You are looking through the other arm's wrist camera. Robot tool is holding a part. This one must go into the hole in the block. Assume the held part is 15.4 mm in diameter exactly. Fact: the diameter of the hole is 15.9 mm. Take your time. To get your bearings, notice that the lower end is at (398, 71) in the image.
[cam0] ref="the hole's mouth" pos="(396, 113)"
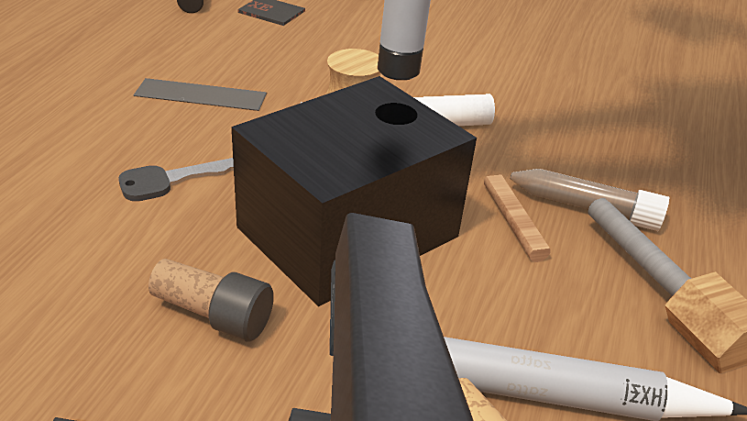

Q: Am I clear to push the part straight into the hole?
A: No. Move the part 0.9 mm right. Then push it straight in.
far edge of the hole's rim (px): (397, 103)
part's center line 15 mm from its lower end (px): (403, 31)
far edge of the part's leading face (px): (399, 63)
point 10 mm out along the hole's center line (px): (398, 89)
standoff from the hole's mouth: 16.9 mm
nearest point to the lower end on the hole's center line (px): (400, 72)
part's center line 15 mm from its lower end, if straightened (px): (402, 32)
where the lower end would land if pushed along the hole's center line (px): (394, 113)
